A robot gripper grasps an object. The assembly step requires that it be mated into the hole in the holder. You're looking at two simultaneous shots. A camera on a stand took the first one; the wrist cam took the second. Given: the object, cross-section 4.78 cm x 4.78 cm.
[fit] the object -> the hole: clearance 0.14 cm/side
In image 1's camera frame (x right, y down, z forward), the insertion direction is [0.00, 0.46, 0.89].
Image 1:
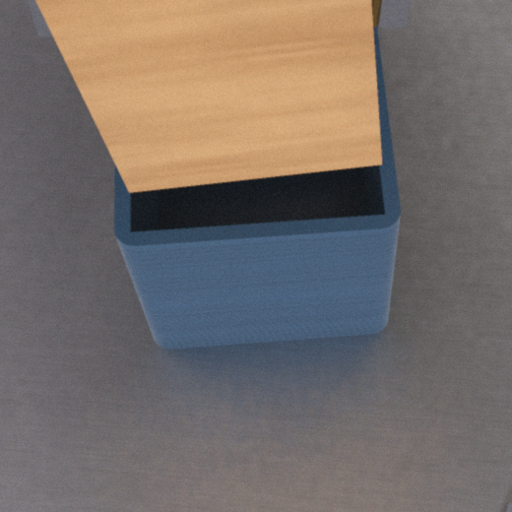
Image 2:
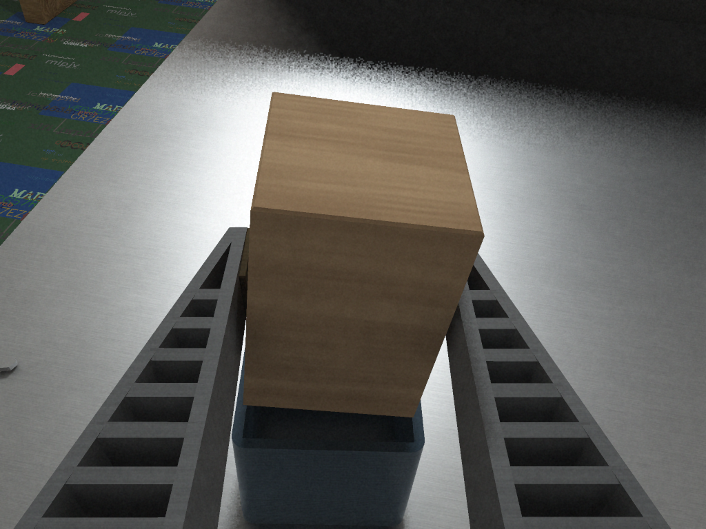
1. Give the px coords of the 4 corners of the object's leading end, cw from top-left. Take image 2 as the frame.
x=262, y=284, x=400, y=297, x=410, y=416, x=245, y=404

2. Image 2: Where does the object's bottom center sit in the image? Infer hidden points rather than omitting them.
x=330, y=345

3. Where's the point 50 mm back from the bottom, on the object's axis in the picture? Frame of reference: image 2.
x=354, y=221

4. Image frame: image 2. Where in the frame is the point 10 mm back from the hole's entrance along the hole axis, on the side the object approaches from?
x=331, y=350

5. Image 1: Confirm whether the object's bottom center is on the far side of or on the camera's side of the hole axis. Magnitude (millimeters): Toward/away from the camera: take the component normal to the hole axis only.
far side, 0.3 mm

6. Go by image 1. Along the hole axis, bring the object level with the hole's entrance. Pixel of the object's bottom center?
x=254, y=117

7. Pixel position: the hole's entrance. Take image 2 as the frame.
x=330, y=369

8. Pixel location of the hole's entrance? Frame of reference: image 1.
x=252, y=118

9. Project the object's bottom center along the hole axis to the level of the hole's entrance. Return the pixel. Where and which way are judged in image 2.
x=329, y=370

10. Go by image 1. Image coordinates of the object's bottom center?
x=250, y=78

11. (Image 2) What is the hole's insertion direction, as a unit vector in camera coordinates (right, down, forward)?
[-0.06, 0.72, 0.69]

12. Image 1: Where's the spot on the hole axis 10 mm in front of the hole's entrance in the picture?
x=249, y=89

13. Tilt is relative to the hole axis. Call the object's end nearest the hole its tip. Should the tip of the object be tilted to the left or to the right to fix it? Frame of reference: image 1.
The tip should be tilted to the left.

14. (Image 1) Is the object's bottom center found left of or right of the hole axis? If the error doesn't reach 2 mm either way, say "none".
none

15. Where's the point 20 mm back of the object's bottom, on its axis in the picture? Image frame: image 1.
x=233, y=10
